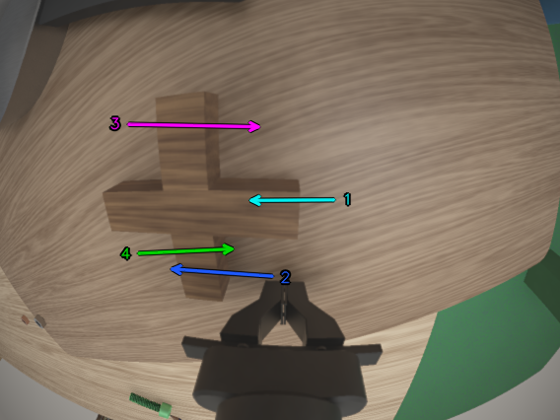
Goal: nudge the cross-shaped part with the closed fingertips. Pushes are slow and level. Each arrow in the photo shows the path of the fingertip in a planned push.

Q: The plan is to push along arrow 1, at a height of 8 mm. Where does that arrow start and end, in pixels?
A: From (333, 199) to (251, 200)

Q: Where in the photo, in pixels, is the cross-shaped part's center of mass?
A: (195, 205)

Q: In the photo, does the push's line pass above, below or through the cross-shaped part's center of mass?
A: Through it

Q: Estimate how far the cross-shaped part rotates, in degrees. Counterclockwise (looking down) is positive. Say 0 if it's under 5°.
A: 0
